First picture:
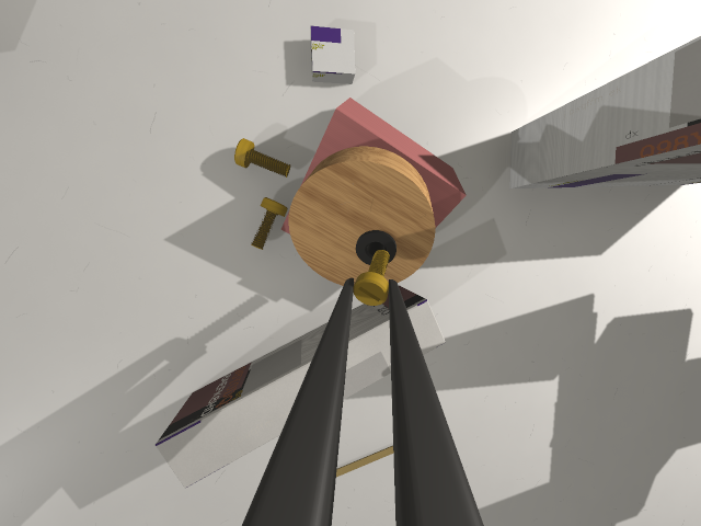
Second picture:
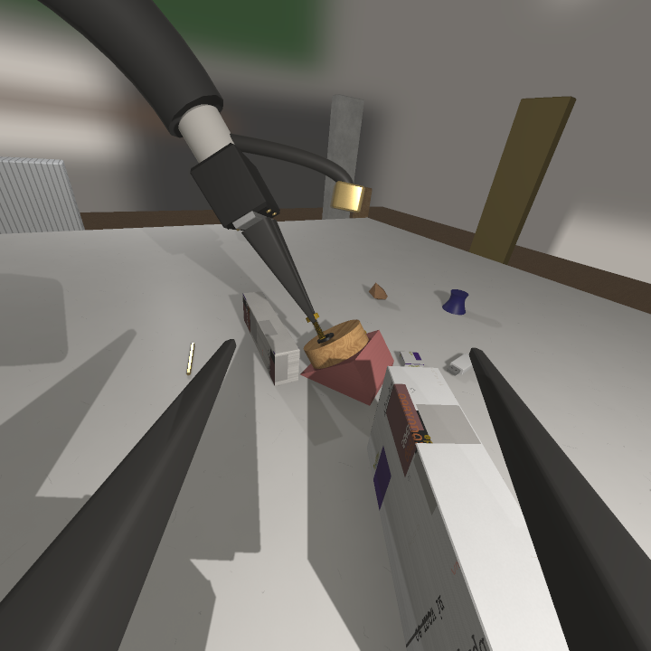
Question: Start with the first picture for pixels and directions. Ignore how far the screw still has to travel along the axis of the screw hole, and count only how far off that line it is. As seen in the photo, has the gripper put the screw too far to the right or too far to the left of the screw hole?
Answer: It has put it too far to the right.
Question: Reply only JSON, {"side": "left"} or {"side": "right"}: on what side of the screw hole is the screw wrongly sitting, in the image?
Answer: {"side": "right"}
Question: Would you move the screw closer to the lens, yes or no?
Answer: Yes
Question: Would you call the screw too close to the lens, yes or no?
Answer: No
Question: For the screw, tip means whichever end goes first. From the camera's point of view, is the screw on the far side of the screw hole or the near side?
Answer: The far side
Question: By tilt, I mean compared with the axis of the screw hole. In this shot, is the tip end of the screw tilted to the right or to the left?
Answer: It's tilted to the right.
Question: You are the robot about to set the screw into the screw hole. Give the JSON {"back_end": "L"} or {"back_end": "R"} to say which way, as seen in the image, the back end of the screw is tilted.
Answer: {"back_end": "L"}
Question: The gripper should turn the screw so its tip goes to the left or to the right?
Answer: So the tip goes to the left.
